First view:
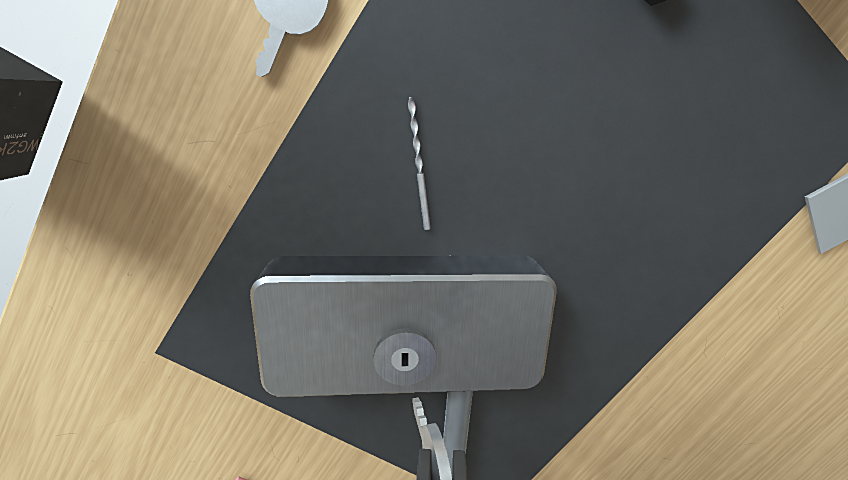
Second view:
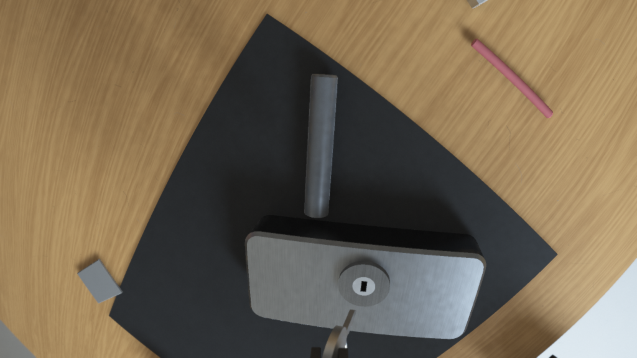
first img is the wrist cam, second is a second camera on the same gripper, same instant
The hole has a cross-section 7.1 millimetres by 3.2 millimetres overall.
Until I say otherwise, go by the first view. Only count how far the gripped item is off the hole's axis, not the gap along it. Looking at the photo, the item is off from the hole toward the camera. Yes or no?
No
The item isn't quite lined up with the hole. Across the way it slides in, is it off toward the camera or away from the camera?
away
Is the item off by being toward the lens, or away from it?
Away from the lens, 1.9 mm.
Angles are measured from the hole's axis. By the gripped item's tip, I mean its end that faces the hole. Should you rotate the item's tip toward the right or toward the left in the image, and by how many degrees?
Toward the right, 8°
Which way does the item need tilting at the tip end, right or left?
Right
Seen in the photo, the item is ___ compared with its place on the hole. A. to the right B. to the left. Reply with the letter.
A
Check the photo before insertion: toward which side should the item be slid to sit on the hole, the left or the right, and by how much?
The left, 3.2 mm
